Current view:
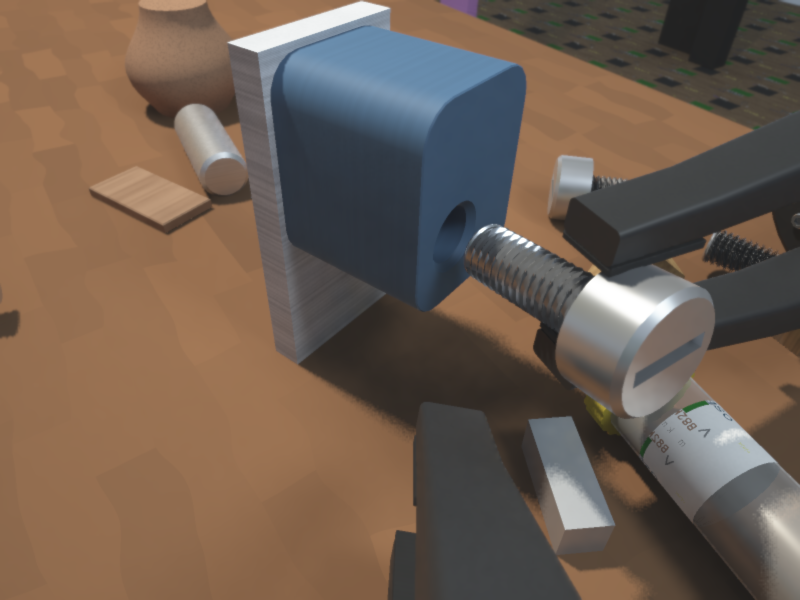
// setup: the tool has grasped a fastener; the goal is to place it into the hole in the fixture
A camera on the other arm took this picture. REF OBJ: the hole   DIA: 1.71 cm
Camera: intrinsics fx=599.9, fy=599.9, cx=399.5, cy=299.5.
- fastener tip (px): (485, 250)
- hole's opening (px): (455, 237)
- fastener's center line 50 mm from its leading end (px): (640, 342)
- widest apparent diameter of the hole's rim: 63 px
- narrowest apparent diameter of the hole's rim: 26 px
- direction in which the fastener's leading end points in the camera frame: [-0.54, -0.44, 0.72]
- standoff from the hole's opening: 9.9 mm
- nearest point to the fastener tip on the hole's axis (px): (486, 250)
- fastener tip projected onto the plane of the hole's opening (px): (454, 237)
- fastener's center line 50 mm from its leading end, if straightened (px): (672, 331)

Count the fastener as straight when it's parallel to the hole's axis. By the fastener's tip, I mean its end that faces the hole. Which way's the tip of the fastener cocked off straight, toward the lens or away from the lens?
Away

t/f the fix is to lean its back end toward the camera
false

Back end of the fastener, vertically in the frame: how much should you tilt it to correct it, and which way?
5.2°, up

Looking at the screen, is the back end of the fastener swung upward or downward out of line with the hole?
downward
